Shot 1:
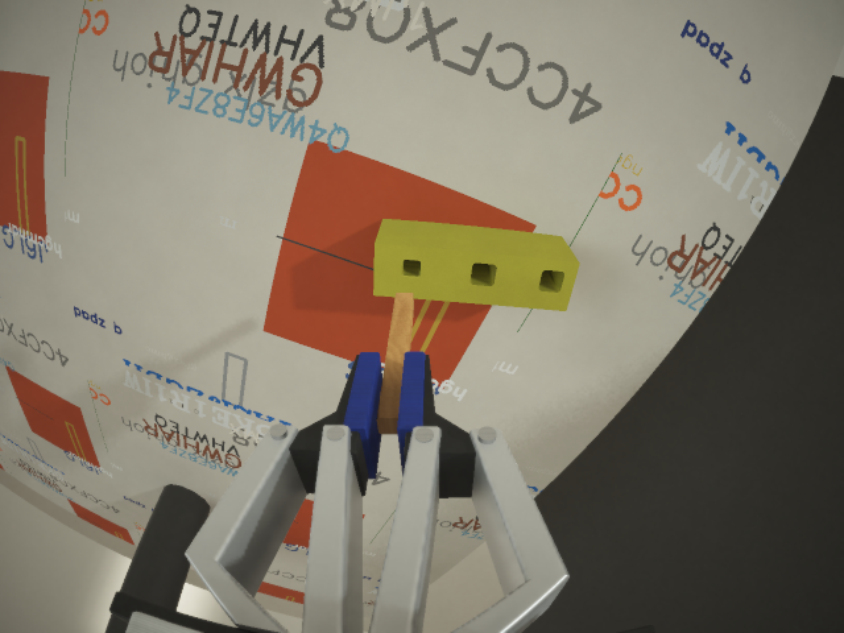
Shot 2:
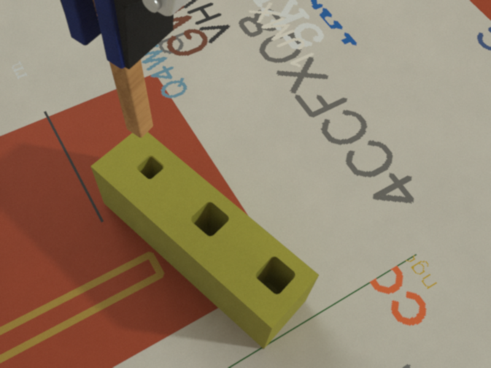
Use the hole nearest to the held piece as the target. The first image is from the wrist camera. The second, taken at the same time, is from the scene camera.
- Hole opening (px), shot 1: [411, 268]
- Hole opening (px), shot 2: [149, 167]
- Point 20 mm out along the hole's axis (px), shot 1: [409, 289]
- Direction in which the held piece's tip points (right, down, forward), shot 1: [0.03, -0.57, 0.82]
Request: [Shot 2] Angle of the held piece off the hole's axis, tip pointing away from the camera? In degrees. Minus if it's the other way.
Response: 1
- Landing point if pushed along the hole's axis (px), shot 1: [408, 269]
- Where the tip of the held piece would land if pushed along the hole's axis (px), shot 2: [147, 165]
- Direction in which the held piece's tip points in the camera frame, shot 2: [-0.04, 0.46, 0.88]
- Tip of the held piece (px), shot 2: [139, 126]
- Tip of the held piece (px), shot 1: [404, 300]
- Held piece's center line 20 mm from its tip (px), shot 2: [132, 94]
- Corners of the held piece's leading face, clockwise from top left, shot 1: [395, 292], [413, 292], [414, 307], [396, 307]
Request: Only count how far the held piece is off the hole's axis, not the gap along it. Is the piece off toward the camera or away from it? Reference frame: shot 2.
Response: away
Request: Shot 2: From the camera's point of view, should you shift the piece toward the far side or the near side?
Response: The near side
